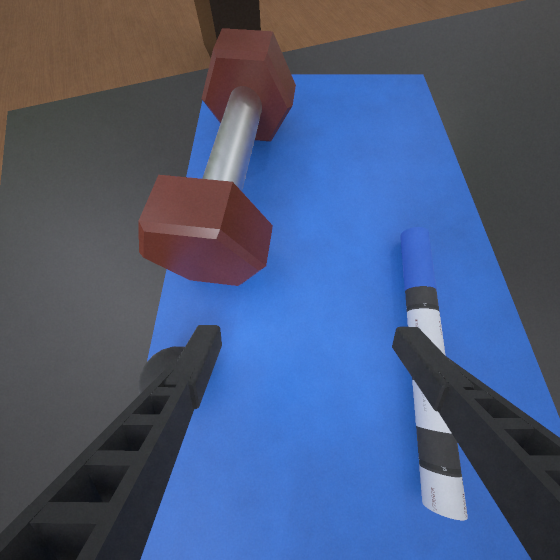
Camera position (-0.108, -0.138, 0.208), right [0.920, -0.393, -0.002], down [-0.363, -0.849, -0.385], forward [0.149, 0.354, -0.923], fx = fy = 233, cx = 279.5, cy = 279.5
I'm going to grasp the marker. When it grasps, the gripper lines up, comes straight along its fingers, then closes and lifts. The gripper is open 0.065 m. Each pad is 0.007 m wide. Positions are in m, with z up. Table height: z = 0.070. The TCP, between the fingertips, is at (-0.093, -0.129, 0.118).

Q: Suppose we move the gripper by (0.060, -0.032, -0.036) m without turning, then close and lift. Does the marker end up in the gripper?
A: Yes

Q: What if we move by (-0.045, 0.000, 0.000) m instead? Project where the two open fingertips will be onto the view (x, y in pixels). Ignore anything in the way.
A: (99, 386) and (284, 388)

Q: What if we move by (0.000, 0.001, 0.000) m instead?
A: (220, 333) and (391, 335)

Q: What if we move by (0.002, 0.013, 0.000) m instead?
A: (215, 304) and (378, 305)
